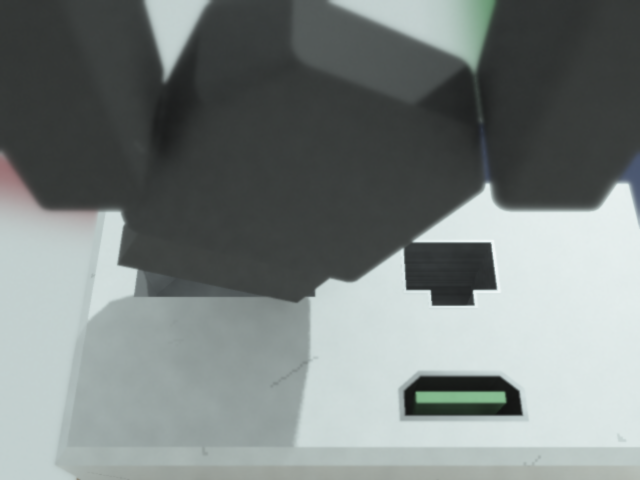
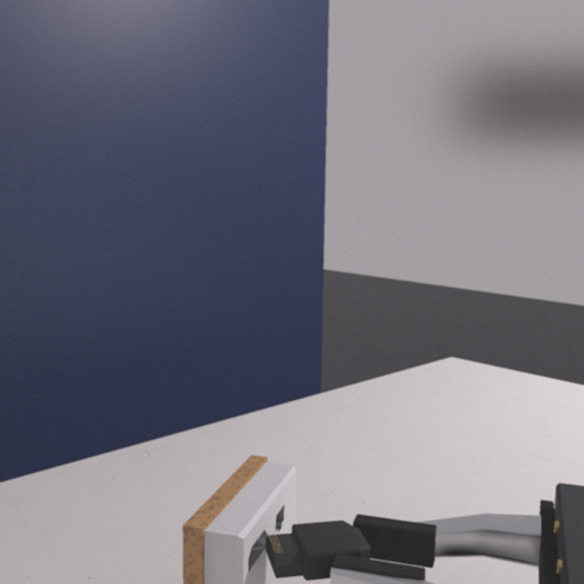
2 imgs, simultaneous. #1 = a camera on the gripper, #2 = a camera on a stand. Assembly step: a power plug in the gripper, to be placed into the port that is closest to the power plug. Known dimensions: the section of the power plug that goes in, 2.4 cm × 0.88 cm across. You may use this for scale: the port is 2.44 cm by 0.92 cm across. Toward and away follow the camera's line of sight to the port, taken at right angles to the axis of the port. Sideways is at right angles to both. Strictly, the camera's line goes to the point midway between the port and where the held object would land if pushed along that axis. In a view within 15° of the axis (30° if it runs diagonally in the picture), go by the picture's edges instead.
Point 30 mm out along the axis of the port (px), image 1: (191, 134)
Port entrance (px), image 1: (226, 266)
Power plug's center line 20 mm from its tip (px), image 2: (316, 549)
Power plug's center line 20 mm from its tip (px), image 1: (281, 180)
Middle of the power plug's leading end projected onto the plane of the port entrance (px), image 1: (219, 274)

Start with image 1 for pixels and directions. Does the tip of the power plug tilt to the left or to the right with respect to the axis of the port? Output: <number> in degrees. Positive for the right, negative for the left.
-27

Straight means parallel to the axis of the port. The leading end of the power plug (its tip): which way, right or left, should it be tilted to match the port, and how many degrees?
Right, 27°
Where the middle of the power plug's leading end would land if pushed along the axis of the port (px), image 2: (257, 552)
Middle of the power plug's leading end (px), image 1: (214, 254)
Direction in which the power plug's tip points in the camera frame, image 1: [-0.48, 0.41, 0.77]

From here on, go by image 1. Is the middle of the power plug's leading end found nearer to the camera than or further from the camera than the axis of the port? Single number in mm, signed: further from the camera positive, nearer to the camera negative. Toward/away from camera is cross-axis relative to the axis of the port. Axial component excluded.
-0.9

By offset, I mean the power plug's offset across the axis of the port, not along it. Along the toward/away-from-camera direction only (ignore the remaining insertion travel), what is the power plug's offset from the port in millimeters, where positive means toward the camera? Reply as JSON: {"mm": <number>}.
{"mm": 0.9}
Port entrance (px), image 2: (258, 548)
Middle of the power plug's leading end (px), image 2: (270, 554)

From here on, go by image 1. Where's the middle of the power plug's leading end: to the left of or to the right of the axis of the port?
Left

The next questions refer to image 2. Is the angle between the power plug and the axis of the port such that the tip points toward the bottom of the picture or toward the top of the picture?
Down
